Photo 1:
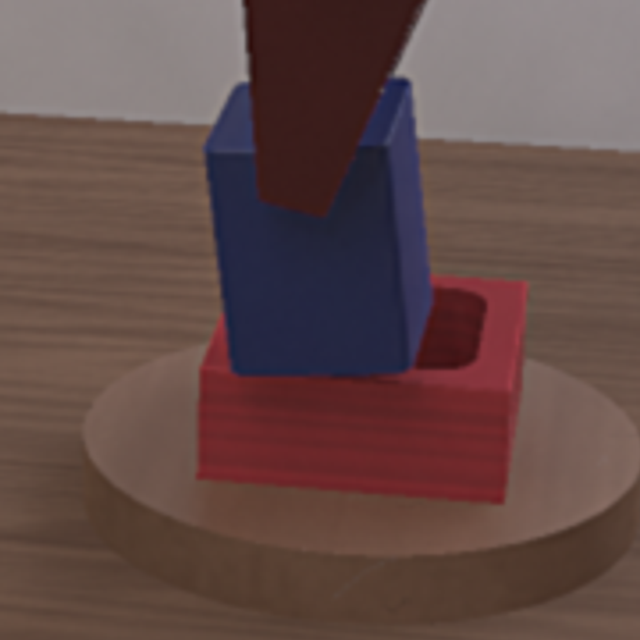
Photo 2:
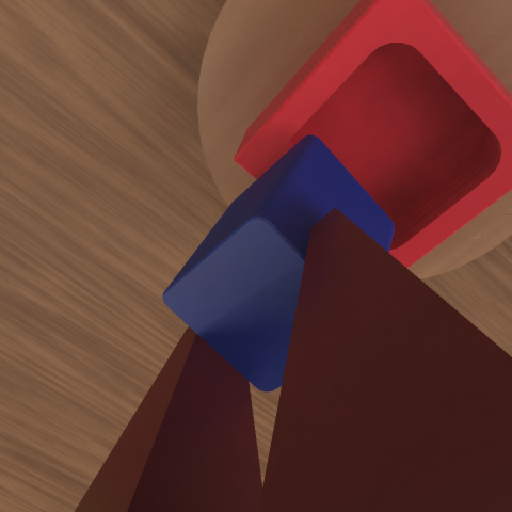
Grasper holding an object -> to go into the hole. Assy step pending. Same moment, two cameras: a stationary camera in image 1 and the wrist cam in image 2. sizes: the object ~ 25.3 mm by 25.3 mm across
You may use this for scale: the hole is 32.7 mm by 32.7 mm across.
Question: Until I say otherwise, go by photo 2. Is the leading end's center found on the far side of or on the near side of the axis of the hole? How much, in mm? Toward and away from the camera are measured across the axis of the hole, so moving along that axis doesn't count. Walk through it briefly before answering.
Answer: Photo 2: leading end at [309, 217], hole at [389, 158]
Photo 1: leading end at [333, 335], hole at [369, 322]
Let g be the gap along the axis, d the offset away from photo 2's camera, and s the offset to the right in photo 2
s ≈ -14.7 mm
In photo 2 it looks 9.6 mm out along the axis: 0.39 g + 0.91 d + 0.15 s = 9.6
In photo 1 it looks -2.1 mm out along the axis: 0.93 g - 0.29 d + 0.22 s = -2.1
Solving: g = 4.6 mm, d = 11.0 mm
So: 11.0 mm to the far side
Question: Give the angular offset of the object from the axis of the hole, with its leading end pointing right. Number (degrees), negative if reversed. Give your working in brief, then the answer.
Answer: Leading end at [309, 217]
30 mm back along its center line: [268, 302]
If it were straight, that would be at [295, 308]
The difference has a component of 27.2 px left
At about 6.2 px/mm, that's 27.2 / 6.2 = 4.4 mm
Its back end leans asin(4.4 / 30) = 8° that way, so its leading end points right
So: 8
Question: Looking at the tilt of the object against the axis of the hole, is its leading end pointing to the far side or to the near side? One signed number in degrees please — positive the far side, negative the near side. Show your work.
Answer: Leading end at [309, 217]
30 mm back along its center line: [268, 302]
If it were straight, that would be at [295, 308]
The difference has a component of 3.2 px to the near side
At about 4.99 px/mm, that's 3.2 / 4.99 = 0.6 mm
Its back end leans asin(0.6 / 30) = 1° that way, so its leading end points to the far side
So: 1
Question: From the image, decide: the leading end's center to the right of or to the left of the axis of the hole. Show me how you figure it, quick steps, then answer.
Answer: Leading end at [309, 217], hole at [389, 158]
Gap along the axis ≈ 4.7 mm
Pushed straight in, it lands at [311, 206]
Its miss has a component of 74.2 px left
Scale that way ≈ 5.05 px/mm
Offset = 74.2 / 5.05 = 14.7 mm
So: left
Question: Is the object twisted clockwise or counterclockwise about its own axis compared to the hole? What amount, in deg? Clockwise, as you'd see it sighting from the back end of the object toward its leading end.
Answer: 3° clockwise
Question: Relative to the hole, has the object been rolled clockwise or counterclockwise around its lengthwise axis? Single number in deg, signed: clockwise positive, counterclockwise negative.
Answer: 3
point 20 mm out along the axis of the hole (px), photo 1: [374, 191]
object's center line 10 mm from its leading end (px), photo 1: [325, 270]
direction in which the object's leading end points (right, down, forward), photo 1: [0.11, 0.93, 0.35]
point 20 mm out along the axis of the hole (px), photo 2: [392, 206]
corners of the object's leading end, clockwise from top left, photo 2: [225, 207], [312, 129], [400, 228], [307, 291]
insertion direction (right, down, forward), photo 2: [0.12, -0.62, 0.78]
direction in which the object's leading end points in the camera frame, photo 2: [0.27, -0.59, 0.77]
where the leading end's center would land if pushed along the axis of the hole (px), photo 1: [331, 366]
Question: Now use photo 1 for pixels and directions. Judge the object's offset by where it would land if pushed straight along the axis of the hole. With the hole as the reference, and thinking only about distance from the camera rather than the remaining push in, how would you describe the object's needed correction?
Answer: Further from the camera
